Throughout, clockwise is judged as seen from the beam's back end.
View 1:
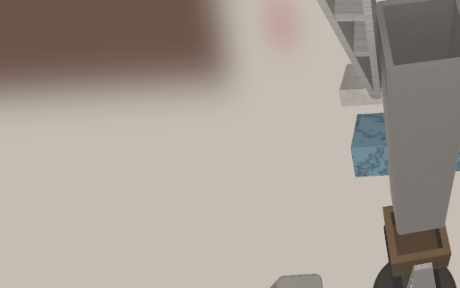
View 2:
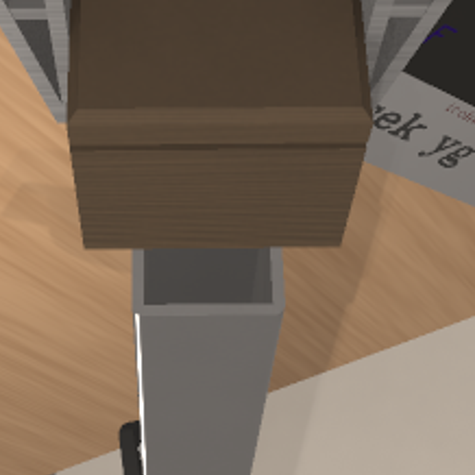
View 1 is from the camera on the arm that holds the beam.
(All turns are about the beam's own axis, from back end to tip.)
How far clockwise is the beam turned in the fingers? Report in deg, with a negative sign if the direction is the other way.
-9

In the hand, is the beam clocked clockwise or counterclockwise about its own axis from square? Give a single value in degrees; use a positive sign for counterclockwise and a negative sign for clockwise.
9

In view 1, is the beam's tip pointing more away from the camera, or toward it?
away
